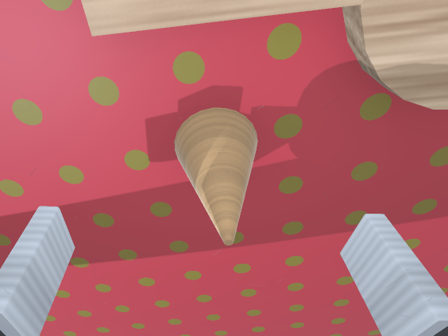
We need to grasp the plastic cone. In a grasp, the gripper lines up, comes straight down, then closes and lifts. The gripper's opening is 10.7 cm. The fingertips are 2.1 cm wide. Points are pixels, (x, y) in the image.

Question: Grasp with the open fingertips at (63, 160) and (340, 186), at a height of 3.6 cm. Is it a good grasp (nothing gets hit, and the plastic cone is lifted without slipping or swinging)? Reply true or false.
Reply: true
